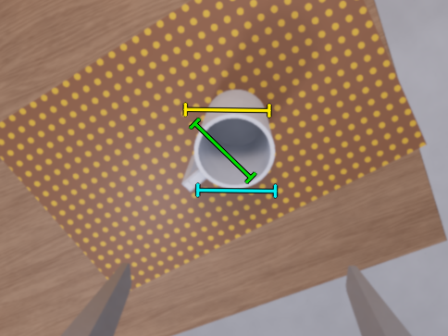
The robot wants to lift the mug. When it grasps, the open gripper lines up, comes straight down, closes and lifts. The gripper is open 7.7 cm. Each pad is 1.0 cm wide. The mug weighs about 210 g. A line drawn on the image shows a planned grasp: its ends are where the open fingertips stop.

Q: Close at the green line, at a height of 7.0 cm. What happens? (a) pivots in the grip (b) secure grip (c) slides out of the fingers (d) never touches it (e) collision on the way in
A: b
